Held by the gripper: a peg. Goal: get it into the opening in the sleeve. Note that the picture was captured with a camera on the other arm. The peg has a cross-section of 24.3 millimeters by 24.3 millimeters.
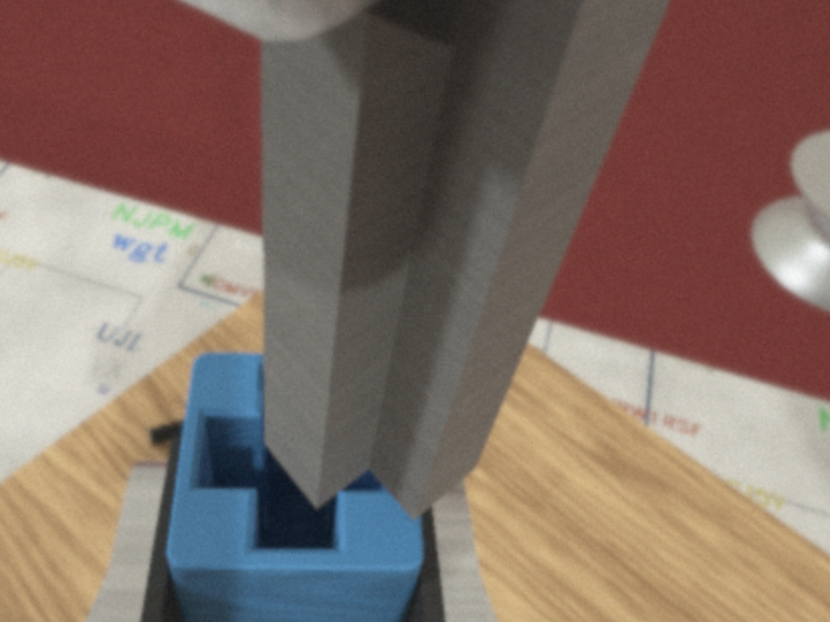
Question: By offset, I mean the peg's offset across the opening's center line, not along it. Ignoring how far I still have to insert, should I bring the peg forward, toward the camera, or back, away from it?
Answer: I should bring it back.

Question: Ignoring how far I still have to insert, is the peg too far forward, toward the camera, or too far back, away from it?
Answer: It's too far forward.

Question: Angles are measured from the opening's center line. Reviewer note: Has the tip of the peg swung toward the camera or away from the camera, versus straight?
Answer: The tip has swung 3° away from the camera.

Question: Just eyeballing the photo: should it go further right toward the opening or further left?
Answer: It should go further left.
